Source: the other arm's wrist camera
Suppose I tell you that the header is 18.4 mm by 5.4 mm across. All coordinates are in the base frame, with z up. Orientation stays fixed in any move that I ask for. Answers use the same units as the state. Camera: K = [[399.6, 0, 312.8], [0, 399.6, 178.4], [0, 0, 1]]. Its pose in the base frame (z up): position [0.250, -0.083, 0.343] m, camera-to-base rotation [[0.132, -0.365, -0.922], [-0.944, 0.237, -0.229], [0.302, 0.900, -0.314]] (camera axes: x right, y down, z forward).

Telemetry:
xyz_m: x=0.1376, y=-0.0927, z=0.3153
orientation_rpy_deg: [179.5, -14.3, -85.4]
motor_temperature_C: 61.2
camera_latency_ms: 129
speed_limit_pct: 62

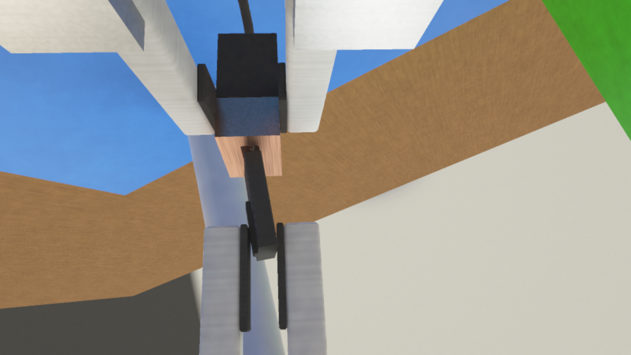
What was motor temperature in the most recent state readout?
61.2 C
